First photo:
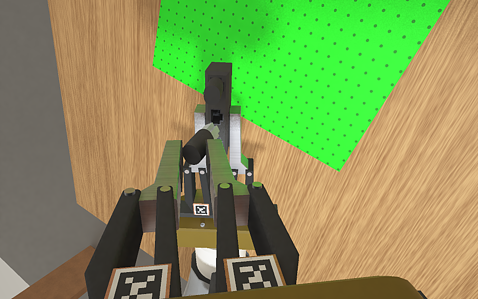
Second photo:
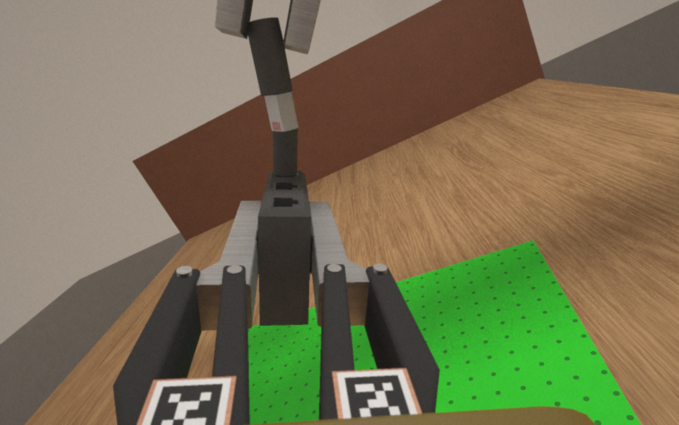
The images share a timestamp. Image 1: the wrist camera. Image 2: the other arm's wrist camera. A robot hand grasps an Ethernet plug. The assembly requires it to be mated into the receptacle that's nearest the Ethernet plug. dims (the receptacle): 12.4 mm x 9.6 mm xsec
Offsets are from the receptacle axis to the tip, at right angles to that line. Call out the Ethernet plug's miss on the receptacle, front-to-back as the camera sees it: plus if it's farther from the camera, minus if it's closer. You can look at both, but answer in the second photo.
-2.0 mm

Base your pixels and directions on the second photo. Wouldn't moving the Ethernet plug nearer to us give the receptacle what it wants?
No

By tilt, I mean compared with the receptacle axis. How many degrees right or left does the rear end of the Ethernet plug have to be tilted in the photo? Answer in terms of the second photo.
12° right.

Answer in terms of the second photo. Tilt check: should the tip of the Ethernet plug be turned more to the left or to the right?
left
